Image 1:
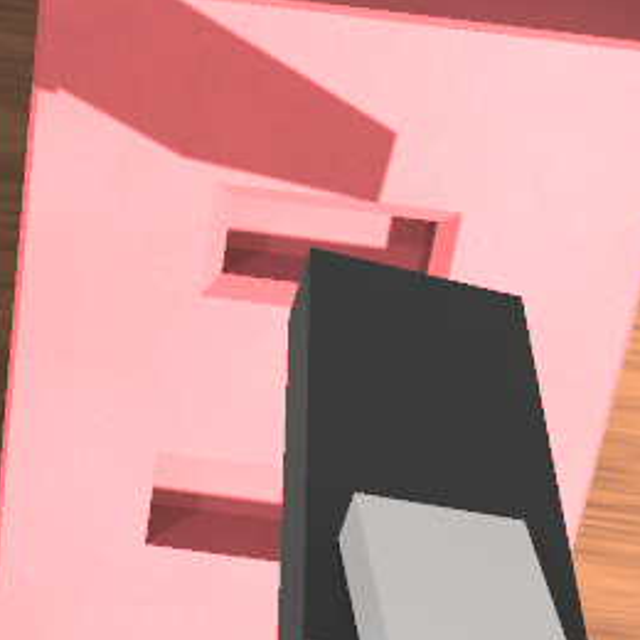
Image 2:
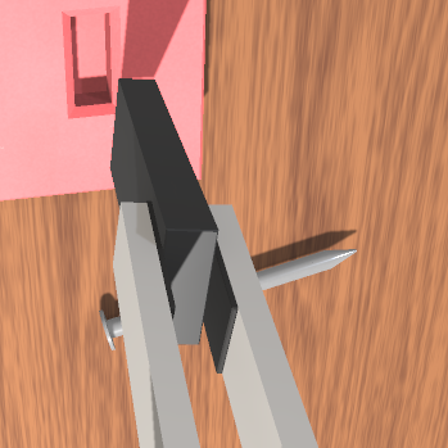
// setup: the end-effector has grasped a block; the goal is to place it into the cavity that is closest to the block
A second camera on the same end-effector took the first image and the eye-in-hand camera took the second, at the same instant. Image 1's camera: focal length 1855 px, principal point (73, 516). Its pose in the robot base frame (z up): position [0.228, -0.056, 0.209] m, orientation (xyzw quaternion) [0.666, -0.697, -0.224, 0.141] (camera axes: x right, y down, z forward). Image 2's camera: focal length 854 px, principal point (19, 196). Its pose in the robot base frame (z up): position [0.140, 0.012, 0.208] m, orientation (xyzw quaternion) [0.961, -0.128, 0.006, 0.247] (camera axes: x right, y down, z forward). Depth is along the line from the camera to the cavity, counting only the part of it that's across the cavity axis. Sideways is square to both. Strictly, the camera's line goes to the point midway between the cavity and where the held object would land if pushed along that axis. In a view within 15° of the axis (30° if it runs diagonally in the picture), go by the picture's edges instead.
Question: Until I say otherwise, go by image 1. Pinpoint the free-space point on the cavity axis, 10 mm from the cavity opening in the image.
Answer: (330, 292)
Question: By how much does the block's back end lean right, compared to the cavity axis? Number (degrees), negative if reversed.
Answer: -1.2
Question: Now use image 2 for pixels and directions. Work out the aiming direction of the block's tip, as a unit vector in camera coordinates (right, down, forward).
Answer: [-0.01, -0.47, 0.88]
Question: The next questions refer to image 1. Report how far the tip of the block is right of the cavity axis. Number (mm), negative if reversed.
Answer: 7
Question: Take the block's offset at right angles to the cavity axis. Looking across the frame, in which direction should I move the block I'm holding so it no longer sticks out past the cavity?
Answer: To the left.
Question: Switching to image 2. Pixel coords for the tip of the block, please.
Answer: (131, 124)
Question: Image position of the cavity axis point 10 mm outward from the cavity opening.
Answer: (100, 79)
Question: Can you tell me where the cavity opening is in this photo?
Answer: (93, 63)
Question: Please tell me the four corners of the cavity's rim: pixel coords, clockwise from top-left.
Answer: (71, 19), (111, 15), (113, 106), (76, 110)
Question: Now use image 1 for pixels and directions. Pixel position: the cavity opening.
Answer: (328, 254)
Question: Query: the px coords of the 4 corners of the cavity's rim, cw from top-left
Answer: (231, 202), (439, 228), (423, 306), (220, 280)
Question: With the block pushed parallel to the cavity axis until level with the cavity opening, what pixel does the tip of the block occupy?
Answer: (393, 221)
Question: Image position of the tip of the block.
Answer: (404, 305)
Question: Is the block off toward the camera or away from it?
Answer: toward
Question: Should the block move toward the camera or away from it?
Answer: away
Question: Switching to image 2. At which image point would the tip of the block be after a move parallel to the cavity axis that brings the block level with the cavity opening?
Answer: (113, 86)
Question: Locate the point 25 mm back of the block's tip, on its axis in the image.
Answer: (149, 179)
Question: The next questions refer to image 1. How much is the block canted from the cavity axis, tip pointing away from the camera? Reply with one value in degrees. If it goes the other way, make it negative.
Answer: -3.5
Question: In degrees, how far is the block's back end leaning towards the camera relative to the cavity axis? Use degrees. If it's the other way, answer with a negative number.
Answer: -3.5
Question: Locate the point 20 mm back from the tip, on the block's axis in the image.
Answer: (412, 414)
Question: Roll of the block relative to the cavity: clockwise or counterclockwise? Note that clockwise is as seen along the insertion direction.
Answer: clockwise
